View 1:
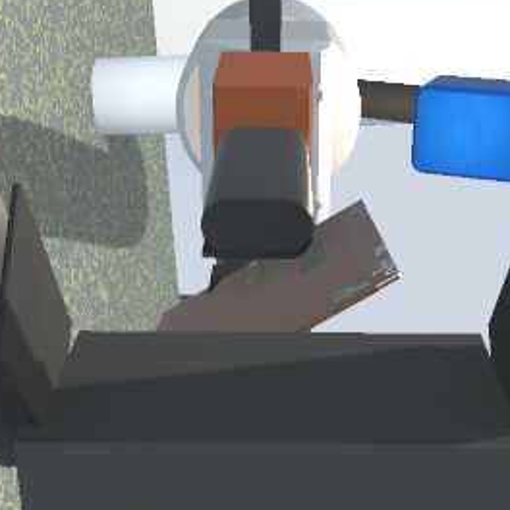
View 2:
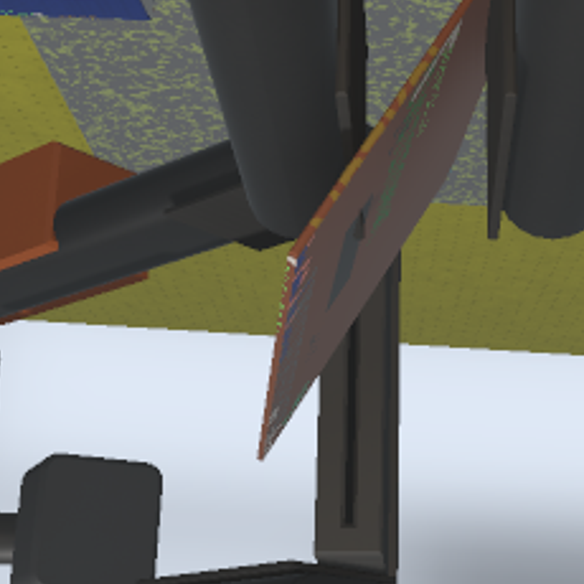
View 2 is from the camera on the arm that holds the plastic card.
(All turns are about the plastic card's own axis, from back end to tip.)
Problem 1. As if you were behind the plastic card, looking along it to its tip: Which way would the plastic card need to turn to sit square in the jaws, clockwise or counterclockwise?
Counterclockwise
